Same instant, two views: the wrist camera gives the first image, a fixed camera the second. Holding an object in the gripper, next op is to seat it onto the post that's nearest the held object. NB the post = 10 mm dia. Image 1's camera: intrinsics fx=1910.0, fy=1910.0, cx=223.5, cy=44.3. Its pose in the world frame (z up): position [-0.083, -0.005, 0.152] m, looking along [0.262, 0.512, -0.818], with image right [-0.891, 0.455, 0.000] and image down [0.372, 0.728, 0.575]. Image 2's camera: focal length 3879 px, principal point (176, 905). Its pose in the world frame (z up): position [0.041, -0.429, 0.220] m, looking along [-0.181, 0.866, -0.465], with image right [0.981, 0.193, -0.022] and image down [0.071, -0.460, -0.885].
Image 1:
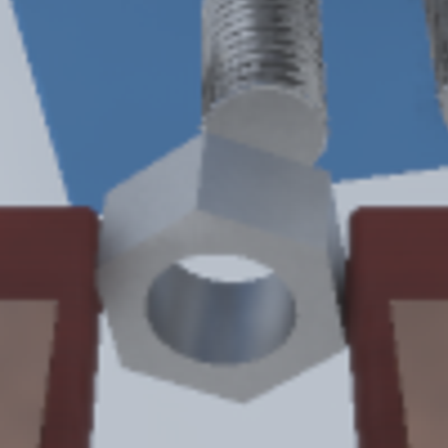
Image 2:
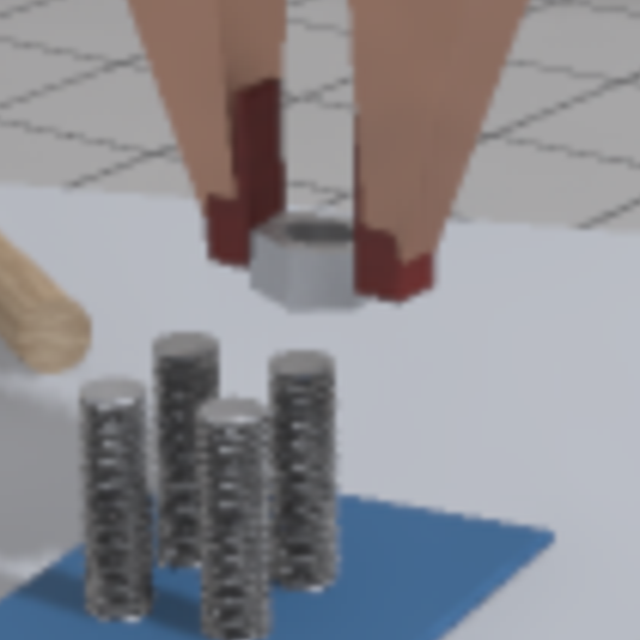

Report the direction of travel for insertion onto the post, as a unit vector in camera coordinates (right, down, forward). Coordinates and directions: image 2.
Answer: [0.02, 0.88, 0.47]
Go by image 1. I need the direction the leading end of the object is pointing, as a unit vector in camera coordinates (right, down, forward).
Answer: [0.07, -0.59, 0.81]
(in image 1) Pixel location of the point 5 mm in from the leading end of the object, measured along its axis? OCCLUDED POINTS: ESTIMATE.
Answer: (224, 276)
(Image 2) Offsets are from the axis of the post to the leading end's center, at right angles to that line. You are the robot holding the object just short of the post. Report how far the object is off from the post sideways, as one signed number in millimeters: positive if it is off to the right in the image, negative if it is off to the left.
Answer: +2.2 mm
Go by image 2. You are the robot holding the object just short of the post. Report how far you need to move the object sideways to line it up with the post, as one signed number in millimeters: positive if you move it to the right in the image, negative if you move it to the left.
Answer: -2.2 mm
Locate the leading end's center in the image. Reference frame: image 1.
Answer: (228, 228)
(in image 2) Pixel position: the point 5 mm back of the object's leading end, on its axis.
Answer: (319, 256)
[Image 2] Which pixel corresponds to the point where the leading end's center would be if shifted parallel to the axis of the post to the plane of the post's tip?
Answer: (317, 364)
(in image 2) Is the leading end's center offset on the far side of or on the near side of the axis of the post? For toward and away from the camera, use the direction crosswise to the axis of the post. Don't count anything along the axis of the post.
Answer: near side
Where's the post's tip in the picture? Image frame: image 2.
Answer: (301, 360)
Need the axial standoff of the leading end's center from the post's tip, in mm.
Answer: 10.8
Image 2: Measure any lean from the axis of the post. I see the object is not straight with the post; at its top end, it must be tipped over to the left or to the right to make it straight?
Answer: It must be tipped to the left.
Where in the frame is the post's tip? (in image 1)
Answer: (264, 137)
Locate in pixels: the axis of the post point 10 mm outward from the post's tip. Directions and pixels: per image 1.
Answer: (267, 222)
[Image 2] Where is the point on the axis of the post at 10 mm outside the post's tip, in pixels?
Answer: (301, 292)
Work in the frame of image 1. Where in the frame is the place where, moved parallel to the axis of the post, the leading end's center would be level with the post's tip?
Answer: (228, 136)
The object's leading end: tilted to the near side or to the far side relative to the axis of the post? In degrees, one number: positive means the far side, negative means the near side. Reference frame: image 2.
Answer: 2
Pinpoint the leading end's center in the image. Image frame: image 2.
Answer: (317, 290)
